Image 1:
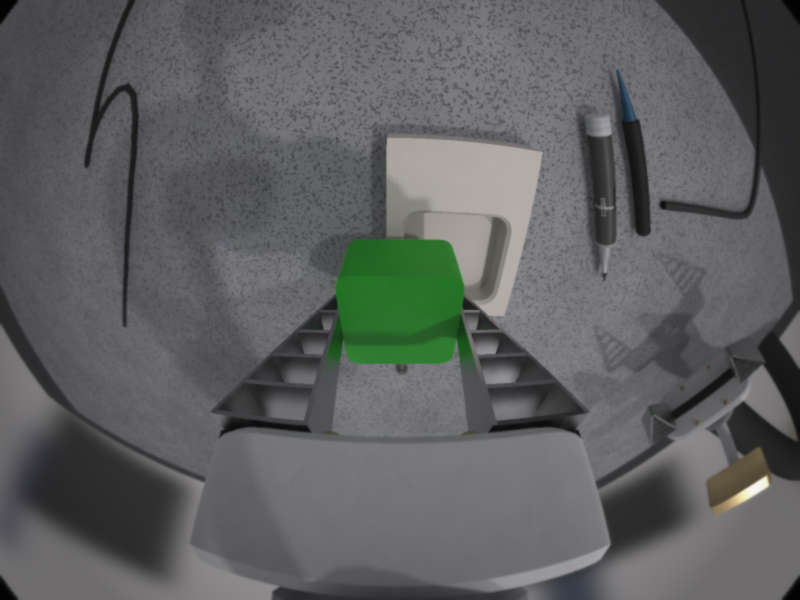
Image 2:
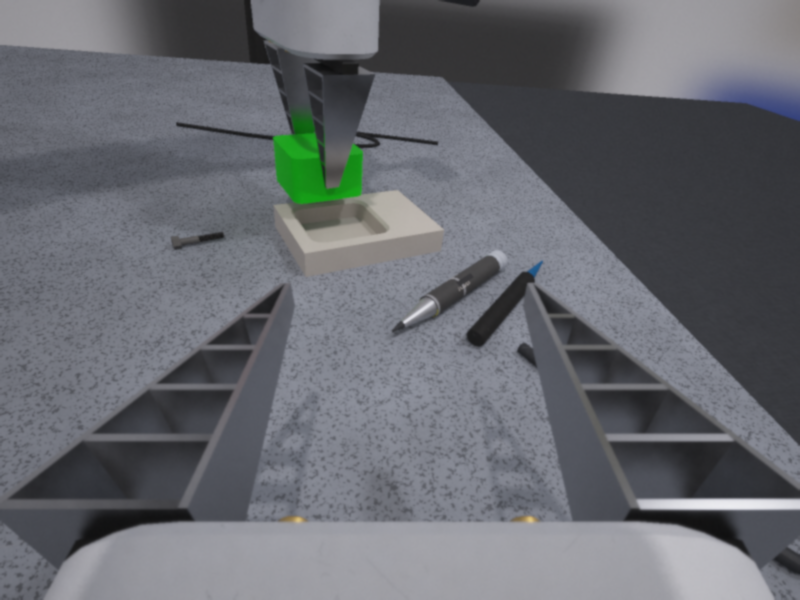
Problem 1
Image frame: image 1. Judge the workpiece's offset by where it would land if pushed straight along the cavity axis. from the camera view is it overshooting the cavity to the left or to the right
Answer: to the left
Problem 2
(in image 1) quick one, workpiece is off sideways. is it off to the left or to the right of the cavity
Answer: to the left
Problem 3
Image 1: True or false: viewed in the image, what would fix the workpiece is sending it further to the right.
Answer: True
